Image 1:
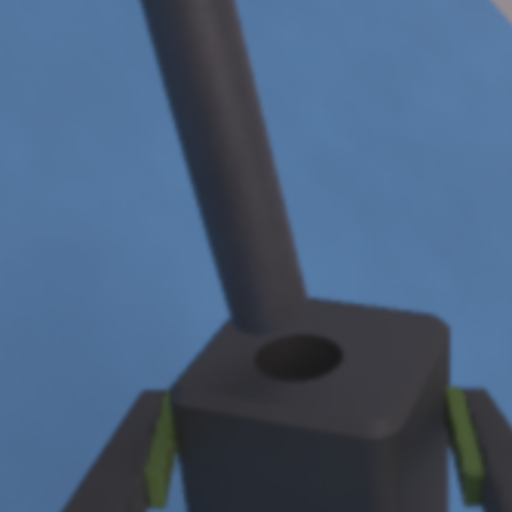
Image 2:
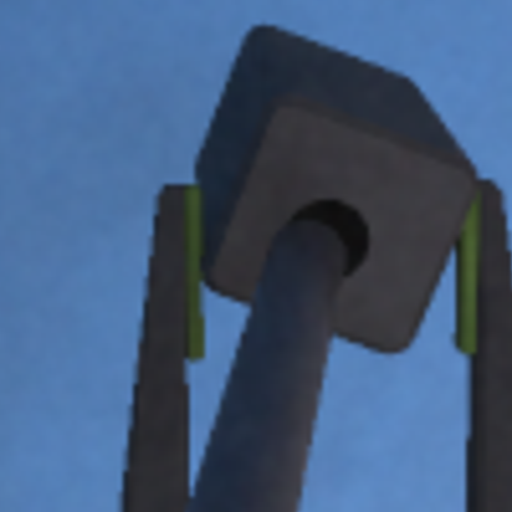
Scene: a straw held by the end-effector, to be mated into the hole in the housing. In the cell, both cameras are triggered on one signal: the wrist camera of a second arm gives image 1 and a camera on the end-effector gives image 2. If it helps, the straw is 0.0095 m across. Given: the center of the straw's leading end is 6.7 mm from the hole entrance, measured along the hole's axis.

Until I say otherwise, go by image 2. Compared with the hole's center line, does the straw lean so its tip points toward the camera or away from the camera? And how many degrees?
Toward, 1°
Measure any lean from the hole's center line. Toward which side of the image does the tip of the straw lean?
Right
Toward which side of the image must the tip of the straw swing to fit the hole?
Left
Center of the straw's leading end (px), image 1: [270, 311]
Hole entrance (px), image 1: [298, 357]
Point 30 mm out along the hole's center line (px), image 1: [281, 121]
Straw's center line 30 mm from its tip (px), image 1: [207, 76]
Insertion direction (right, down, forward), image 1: [0.04, 0.87, 0.49]
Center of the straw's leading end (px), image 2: [307, 257]
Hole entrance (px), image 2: [326, 241]
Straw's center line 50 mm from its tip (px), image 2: [265, 423]
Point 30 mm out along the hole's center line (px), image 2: [348, 311]
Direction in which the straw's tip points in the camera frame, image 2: [0.11, -0.44, 0.89]
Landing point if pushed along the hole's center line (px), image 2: [303, 243]
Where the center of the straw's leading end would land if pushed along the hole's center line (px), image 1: [274, 359]
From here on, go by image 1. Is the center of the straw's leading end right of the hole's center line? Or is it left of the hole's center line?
Left
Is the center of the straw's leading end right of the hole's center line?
No
